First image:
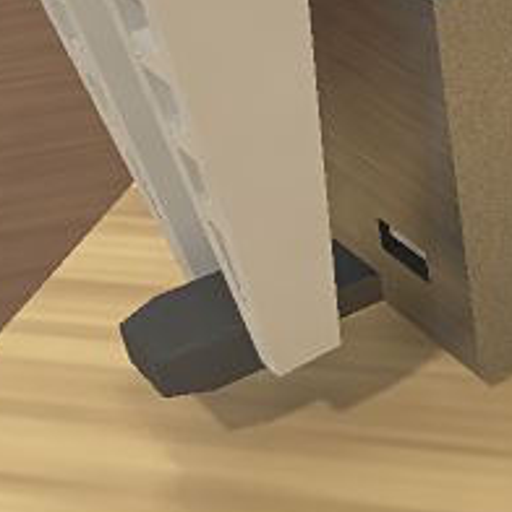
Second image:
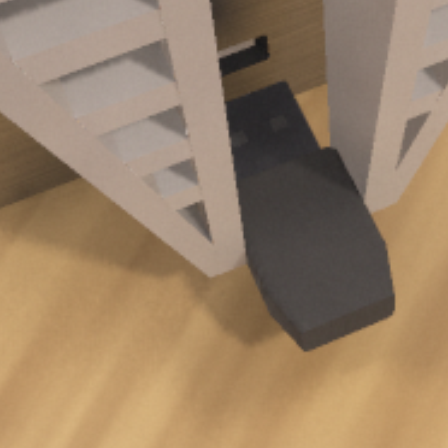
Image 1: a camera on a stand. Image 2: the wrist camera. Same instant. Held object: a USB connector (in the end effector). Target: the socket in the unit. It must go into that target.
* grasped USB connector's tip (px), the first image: (360, 268)
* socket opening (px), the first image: (403, 250)
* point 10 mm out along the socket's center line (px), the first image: (340, 276)
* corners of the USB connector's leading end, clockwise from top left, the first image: (335, 237), (380, 272), (385, 300), (340, 265)
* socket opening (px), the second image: (222, 63)
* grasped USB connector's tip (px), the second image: (242, 105)
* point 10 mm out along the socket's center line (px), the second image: (251, 124)
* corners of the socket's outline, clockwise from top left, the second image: (171, 69), (266, 33), (269, 58), (178, 93)
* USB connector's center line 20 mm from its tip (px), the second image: (305, 235)
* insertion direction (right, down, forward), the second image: [-0.40, -0.82, 0.40]
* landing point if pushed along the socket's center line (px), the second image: (222, 63)
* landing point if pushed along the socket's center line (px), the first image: (403, 250)
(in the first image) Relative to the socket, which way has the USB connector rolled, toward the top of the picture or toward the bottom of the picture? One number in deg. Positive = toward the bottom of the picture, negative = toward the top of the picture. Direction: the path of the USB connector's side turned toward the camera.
0
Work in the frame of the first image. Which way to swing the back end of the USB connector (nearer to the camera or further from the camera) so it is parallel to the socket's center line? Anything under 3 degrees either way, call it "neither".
neither
